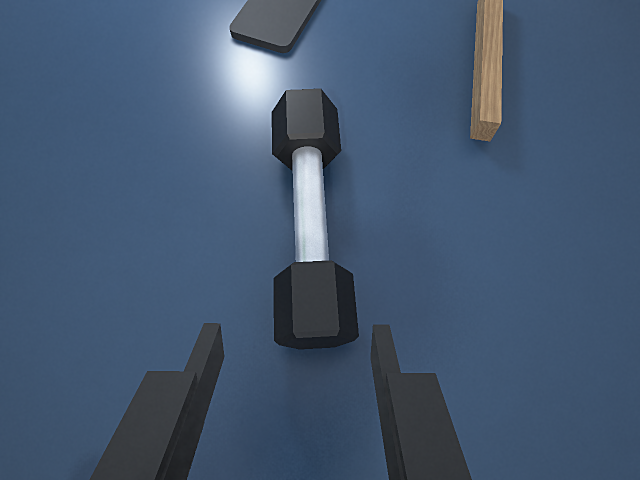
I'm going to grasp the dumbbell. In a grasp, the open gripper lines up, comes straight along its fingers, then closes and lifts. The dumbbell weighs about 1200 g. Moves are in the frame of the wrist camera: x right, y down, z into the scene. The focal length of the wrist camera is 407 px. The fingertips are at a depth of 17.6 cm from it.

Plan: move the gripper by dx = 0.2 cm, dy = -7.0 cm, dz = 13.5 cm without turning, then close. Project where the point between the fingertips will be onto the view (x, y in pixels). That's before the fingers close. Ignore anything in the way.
[309, 205]

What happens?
It's held firmly, and lifts cleanly.

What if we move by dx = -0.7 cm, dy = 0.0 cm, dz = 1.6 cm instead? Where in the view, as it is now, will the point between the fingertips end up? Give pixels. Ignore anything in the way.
[283, 330]

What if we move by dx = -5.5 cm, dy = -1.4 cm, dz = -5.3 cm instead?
[104, 335]

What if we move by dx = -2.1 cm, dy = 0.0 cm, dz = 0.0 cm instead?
[247, 339]

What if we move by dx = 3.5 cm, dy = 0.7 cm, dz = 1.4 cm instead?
[374, 346]

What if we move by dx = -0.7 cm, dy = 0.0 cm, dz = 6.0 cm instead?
[290, 314]

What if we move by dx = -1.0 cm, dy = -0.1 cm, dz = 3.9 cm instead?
[282, 319]

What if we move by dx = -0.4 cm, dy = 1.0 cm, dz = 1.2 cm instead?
[289, 354]

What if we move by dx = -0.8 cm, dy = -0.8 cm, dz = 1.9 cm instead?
[283, 313]
